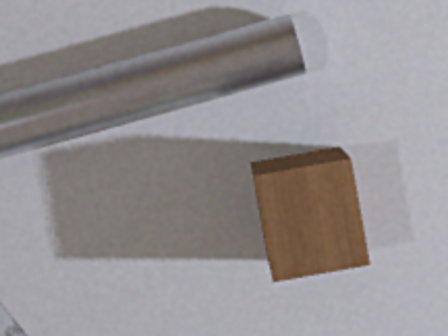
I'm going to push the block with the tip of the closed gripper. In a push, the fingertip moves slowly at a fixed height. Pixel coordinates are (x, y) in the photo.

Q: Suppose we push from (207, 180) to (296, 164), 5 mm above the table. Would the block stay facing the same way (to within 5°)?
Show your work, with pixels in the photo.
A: In the photo, it goes mostly right.
The center of mass is at (307, 211). Projected to the push's height, it's at (304, 204).
The push's line passes above the center of mass.
Pushing right, above the center of mass, turns it clockwise.
Answer: No
